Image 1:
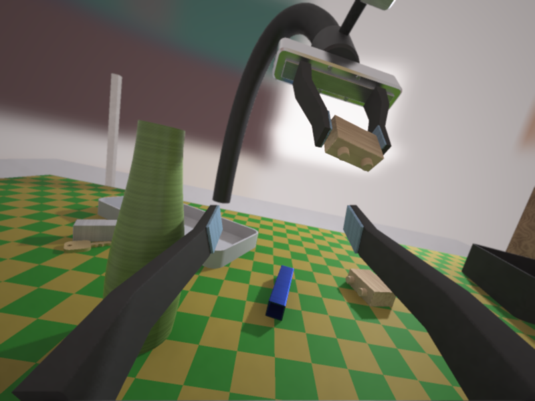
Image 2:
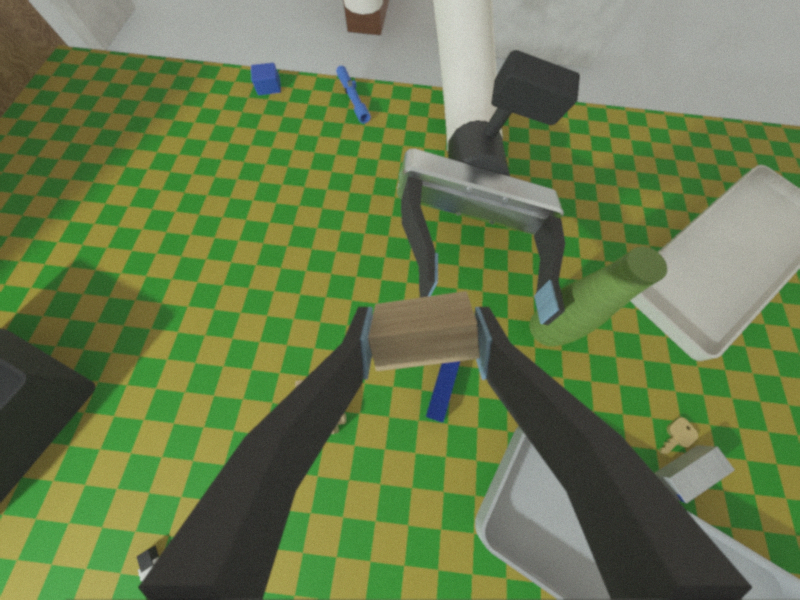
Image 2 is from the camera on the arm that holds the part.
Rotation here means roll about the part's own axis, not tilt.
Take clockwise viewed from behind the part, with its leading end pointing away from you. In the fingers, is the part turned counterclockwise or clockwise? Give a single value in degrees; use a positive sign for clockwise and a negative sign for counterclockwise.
-9.5
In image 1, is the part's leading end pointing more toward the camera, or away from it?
Toward
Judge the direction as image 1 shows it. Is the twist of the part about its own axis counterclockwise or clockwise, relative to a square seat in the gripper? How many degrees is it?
9.5 deg clockwise
